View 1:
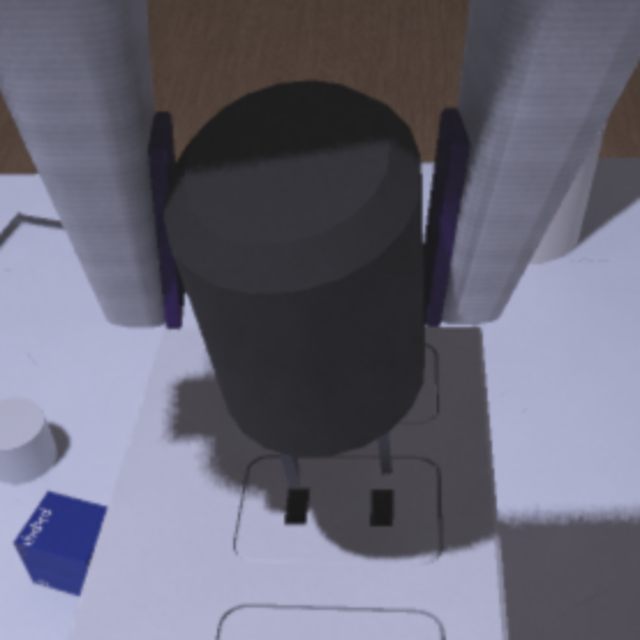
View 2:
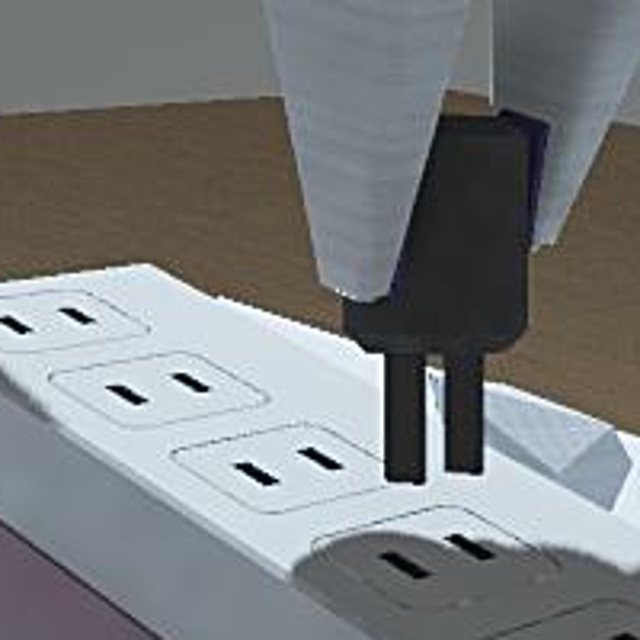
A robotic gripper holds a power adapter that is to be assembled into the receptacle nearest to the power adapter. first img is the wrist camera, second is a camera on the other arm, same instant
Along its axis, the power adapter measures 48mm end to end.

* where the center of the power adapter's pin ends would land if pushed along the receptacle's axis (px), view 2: [423, 547]
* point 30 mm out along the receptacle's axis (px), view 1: [339, 321]
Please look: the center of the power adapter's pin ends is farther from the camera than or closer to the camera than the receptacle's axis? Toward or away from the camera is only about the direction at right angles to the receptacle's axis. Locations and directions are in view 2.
farther
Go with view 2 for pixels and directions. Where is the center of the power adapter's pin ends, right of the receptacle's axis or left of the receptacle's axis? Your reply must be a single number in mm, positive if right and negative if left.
-2.2
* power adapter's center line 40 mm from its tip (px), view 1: [297, 231]
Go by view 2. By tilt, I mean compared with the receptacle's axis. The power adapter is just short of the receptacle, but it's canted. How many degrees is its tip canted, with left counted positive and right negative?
-10°
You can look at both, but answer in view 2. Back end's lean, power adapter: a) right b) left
b
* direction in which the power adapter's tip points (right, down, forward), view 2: [0.01, 0.99, 0.16]
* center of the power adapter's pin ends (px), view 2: [435, 478]
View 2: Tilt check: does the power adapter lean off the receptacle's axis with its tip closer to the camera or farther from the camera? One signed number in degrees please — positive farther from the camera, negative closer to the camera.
-16
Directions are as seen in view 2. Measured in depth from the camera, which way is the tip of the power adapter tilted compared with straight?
Toward the camera
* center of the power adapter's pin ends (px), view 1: [339, 462]
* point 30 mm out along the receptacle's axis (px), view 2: [473, 353]
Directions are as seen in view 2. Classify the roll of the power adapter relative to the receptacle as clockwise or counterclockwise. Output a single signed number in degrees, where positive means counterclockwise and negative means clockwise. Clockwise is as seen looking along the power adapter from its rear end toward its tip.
6
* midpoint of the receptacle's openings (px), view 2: [437, 555]
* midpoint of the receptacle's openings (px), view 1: [339, 506]
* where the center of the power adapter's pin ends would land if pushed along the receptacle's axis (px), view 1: [338, 519]
